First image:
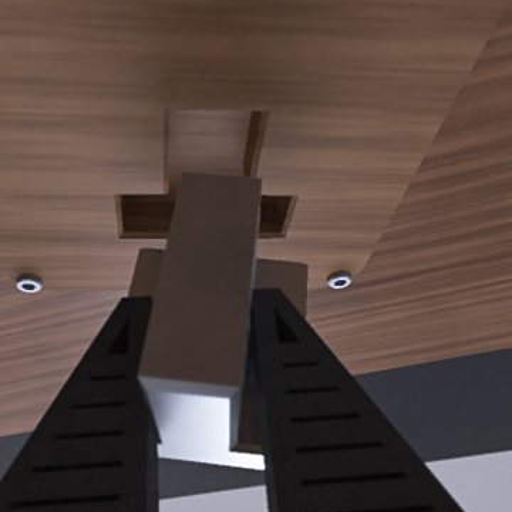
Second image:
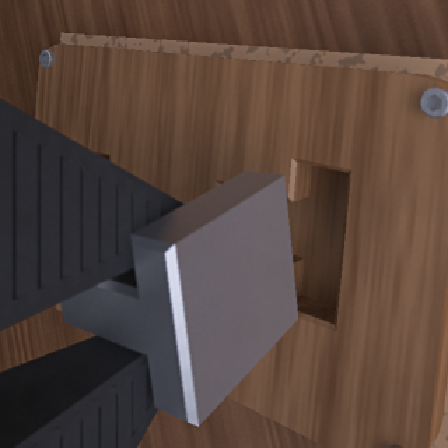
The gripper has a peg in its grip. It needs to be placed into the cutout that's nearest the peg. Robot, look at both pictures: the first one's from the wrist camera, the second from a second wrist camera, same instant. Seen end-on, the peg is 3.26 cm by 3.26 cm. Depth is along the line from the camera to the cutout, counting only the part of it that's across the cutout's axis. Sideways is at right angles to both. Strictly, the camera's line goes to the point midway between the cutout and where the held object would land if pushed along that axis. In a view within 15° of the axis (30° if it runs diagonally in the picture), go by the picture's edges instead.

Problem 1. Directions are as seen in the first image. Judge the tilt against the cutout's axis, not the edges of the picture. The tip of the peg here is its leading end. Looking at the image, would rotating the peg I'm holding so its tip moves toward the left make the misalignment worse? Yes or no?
No
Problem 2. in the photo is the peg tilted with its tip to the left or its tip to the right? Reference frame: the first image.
right
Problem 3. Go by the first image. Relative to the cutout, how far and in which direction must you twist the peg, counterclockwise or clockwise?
Twist it 6° clockwise.
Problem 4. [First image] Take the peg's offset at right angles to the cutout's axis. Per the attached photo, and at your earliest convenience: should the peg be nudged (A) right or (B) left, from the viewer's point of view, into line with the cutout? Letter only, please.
B
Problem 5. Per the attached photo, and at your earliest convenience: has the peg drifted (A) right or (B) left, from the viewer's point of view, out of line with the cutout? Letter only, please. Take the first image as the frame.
A
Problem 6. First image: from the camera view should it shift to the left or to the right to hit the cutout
to the left
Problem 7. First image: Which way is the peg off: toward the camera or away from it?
Toward the camera, 2 mm.
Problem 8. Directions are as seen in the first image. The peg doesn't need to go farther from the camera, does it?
Yes, it does.
